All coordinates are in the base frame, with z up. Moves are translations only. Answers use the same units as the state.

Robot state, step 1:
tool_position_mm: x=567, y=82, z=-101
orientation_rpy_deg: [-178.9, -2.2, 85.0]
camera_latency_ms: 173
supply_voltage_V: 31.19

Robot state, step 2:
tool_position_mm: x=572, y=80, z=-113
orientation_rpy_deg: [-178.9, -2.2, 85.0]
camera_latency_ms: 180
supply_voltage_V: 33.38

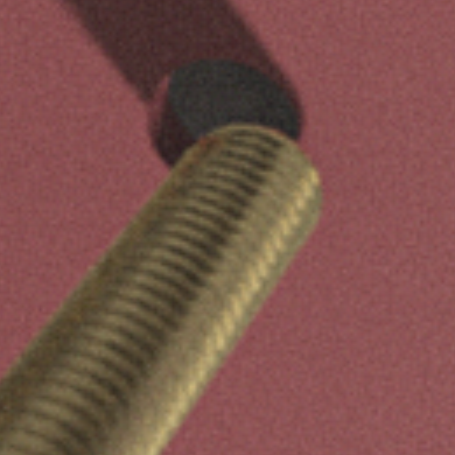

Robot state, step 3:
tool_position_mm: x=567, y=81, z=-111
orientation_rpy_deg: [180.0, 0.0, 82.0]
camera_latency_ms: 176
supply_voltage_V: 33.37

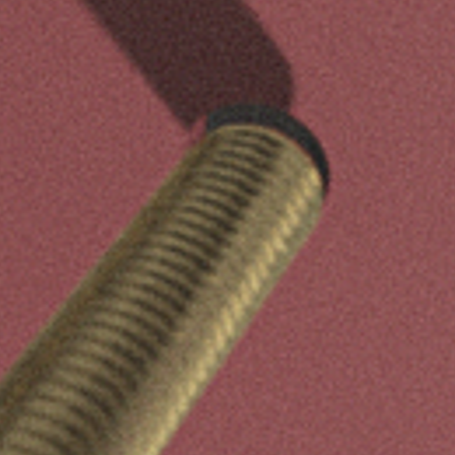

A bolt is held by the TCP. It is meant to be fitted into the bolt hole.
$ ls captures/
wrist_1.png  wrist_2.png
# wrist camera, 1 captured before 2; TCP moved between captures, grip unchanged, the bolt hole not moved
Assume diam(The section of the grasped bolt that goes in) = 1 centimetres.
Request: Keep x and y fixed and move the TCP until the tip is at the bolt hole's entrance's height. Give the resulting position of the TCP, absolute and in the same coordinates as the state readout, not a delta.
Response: x=567, y=81, z=-116

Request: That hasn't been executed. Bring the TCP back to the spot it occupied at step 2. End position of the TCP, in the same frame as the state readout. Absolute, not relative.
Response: x=572, y=80, z=-113

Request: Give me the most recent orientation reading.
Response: [180.0, 0.0, 82.0]
